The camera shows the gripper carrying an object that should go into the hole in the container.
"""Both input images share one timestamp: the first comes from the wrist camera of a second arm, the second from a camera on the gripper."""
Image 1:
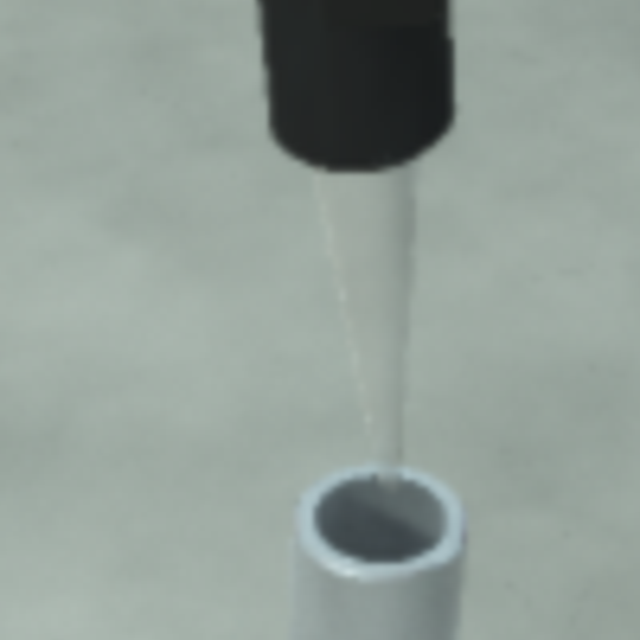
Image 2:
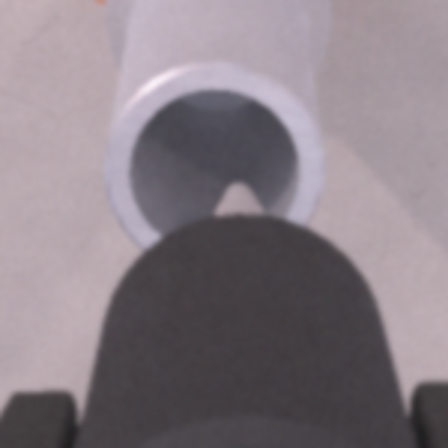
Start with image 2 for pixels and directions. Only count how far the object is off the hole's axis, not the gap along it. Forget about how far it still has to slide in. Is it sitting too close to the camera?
No
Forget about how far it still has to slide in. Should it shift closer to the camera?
Yes
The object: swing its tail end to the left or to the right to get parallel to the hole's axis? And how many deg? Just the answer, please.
0°
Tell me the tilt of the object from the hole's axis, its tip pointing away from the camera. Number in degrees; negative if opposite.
6
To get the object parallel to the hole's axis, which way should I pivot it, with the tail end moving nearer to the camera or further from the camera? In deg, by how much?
Further, 6°
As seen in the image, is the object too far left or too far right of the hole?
Too far right
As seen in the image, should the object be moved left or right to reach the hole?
Left
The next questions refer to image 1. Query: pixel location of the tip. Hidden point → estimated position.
x=389, y=481
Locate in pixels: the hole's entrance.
x=381, y=518
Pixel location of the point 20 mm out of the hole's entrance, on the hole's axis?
x=390, y=370
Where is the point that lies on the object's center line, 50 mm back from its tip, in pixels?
x=359, y=80
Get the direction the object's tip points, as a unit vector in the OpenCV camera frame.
[0.13, 0.67, 0.73]
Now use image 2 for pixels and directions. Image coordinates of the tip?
x=239, y=196
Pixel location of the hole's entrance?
x=214, y=173
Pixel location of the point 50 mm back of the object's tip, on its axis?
x=242, y=373
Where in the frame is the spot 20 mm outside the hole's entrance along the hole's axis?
x=212, y=254
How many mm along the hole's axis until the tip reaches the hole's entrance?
3 mm
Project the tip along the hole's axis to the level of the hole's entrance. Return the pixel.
x=238, y=184
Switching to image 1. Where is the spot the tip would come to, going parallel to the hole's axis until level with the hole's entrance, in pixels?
x=388, y=505
